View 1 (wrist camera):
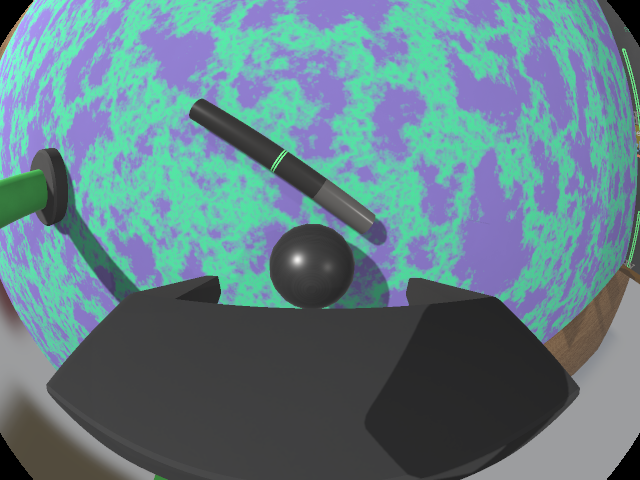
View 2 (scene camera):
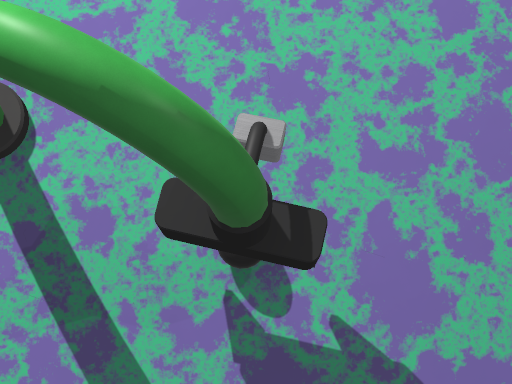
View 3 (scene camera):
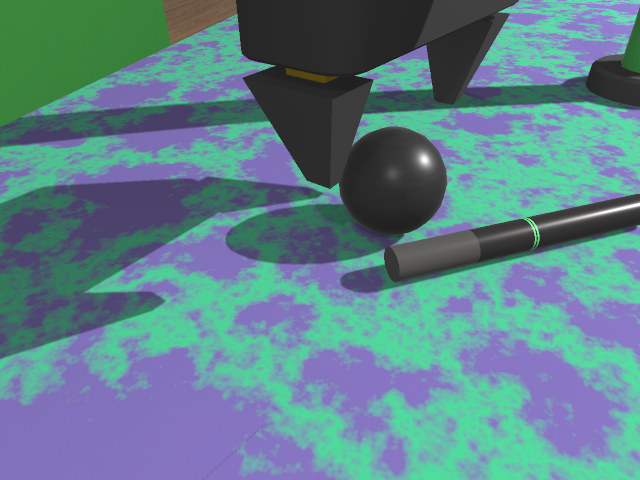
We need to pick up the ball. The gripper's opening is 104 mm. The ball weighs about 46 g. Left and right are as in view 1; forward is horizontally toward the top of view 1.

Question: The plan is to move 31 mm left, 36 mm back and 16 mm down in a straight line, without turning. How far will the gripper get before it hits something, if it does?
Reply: All the way
